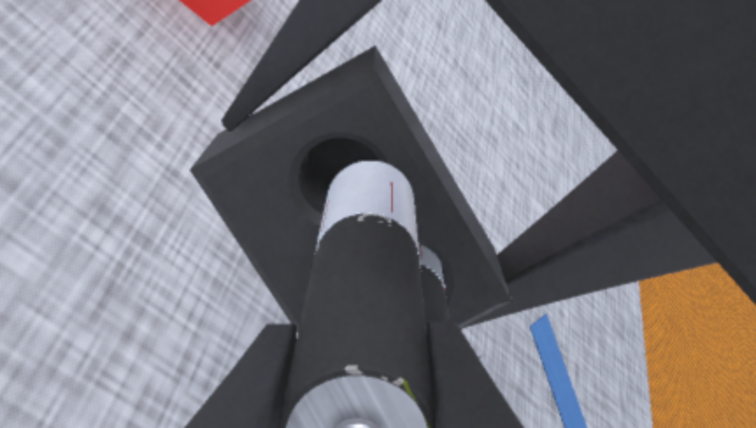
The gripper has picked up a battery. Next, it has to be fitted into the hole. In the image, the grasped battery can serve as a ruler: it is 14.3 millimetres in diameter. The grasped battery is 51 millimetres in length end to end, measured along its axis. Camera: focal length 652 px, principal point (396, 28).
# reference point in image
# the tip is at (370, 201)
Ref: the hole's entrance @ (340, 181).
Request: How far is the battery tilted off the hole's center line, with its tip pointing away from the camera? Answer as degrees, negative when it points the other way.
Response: 0
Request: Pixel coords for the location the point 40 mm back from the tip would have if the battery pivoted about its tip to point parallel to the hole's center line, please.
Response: (360, 364)
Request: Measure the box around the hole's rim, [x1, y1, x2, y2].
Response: [297, 140, 383, 221]
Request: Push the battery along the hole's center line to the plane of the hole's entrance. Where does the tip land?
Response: (371, 185)
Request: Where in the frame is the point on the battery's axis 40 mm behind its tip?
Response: (361, 364)
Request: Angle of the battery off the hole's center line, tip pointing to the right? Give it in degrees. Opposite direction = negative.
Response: 0
